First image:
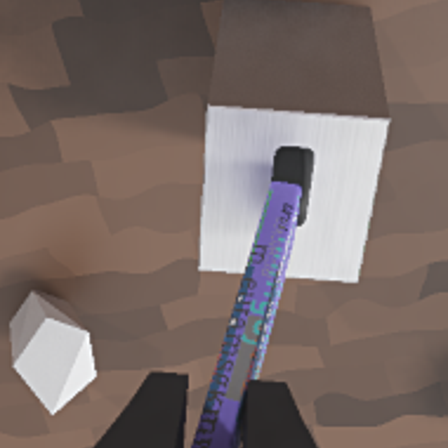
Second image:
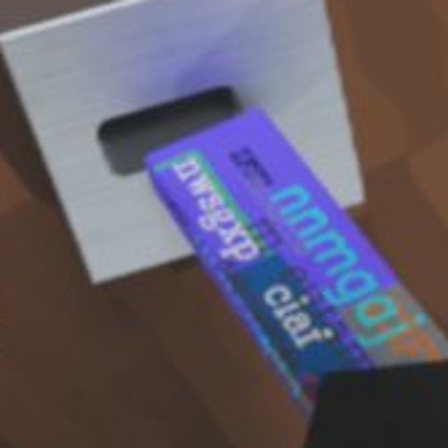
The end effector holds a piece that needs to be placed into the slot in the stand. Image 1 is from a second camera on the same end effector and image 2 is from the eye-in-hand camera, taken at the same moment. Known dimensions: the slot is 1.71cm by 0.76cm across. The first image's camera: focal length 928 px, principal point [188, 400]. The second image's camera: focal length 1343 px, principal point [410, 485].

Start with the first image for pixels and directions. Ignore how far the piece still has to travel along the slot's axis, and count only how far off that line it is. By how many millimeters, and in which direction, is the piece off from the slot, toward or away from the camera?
3 mm away from the camera
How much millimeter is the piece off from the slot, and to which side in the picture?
1 mm to the left
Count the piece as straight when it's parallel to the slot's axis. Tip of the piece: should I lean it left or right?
Left.
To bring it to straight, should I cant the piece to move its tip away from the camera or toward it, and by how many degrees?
Tip away from the camera, 10.3°
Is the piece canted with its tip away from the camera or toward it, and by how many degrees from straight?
Tip toward the camera, 10.3°
